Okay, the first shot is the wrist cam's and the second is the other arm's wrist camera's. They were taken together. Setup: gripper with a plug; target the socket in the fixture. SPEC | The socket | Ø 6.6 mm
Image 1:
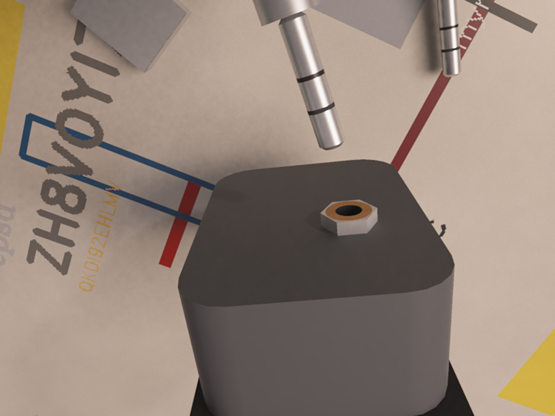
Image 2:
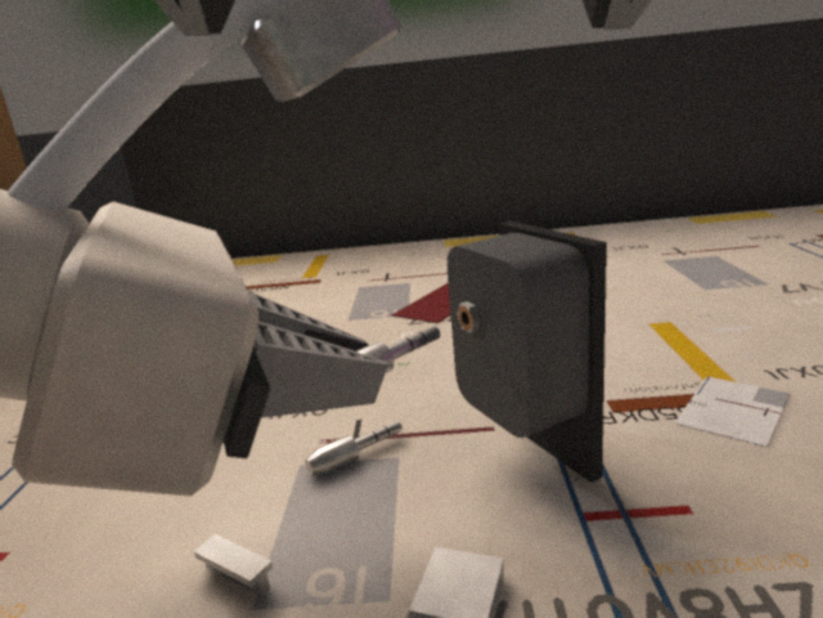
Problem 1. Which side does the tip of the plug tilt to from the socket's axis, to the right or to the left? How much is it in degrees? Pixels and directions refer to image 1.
Right, 14°
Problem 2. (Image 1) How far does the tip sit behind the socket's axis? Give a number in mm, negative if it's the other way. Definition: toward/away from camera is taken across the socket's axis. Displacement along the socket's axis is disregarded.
1
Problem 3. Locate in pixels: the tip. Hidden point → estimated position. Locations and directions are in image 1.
(333, 146)
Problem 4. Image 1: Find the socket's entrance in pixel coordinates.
(348, 210)
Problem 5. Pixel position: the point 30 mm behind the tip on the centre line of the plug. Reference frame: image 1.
(290, 15)
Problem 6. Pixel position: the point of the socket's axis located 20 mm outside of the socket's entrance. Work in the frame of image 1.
(344, 131)
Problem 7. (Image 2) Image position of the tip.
(436, 331)
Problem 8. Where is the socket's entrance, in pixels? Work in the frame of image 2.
(465, 318)
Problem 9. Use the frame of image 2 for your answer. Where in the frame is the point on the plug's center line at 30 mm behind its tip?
(383, 356)
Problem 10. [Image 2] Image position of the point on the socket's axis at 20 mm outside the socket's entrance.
(426, 329)
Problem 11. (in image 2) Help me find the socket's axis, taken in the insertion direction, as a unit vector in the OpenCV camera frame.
[0.88, -0.24, 0.41]
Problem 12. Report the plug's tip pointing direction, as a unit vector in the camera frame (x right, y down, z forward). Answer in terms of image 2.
[0.74, -0.32, 0.60]
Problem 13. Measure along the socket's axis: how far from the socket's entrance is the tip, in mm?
16 mm
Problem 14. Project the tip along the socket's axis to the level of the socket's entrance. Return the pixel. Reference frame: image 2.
(468, 322)
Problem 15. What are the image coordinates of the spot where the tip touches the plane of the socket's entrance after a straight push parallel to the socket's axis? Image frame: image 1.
(337, 209)
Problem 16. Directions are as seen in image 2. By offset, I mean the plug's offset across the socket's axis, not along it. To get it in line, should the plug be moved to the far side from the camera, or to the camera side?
To the far side from the camera, 2 mm.
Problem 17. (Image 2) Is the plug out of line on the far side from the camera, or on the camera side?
On the camera side, 2 mm.
